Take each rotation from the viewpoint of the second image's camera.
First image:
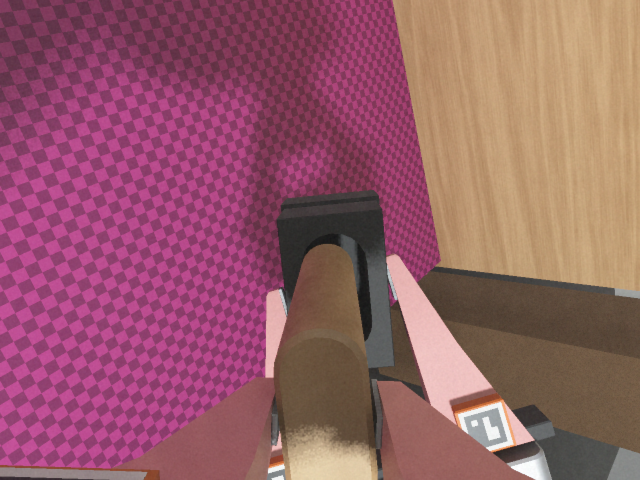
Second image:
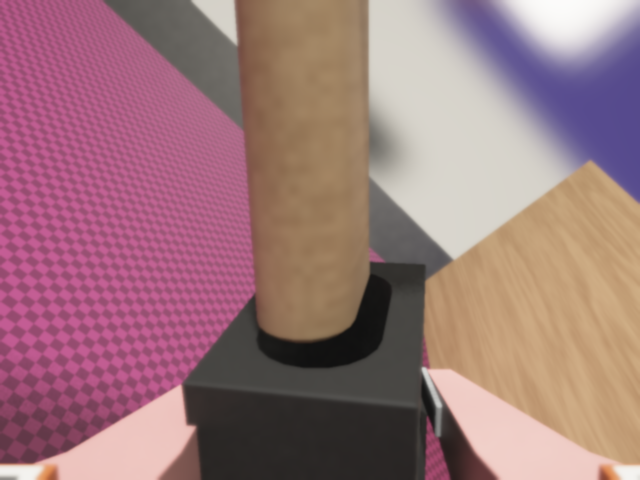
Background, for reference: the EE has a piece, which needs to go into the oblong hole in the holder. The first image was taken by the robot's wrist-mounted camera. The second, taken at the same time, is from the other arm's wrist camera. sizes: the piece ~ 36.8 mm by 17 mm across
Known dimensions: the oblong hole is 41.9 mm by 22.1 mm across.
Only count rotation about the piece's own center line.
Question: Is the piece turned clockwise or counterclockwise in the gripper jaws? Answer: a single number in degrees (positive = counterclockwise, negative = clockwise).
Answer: 7.1
